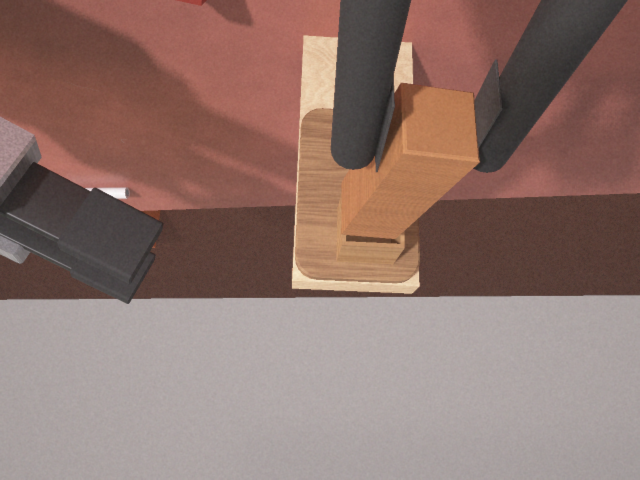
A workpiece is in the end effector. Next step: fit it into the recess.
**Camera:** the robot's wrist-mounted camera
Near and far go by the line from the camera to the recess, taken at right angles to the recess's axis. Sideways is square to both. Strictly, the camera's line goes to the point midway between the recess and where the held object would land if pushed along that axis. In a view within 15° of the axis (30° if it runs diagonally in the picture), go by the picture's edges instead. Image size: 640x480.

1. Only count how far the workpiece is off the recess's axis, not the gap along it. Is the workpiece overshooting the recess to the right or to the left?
left
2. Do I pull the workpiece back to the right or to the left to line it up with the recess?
right
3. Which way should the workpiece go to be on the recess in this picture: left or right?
right
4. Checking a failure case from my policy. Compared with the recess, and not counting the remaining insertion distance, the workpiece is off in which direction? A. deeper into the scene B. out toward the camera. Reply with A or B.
B
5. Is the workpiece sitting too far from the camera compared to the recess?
No
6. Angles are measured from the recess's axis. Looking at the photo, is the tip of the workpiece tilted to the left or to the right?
To the left.
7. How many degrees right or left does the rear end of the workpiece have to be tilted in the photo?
7° left.
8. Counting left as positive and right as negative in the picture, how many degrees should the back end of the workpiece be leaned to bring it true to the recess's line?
7°
